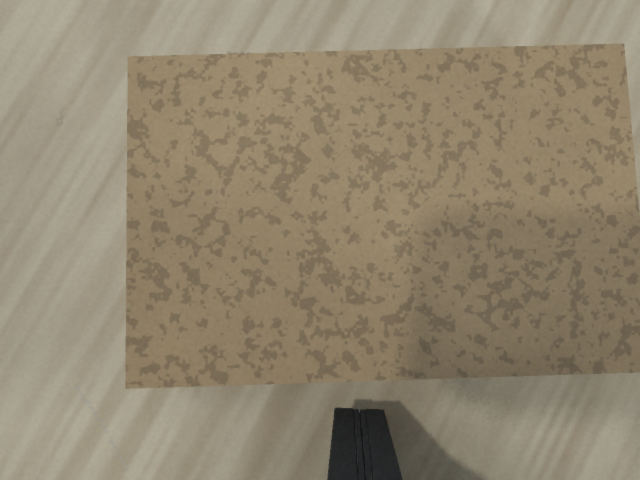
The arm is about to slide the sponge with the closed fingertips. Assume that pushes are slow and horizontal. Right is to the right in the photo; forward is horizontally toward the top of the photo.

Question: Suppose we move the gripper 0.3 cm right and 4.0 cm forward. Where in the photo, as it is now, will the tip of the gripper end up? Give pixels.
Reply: (370, 254)

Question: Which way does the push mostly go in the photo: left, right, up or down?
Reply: up

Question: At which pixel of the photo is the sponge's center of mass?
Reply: (374, 219)

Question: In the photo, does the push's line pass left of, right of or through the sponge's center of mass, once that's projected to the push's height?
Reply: Through it

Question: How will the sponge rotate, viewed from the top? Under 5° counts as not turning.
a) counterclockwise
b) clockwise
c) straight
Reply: c
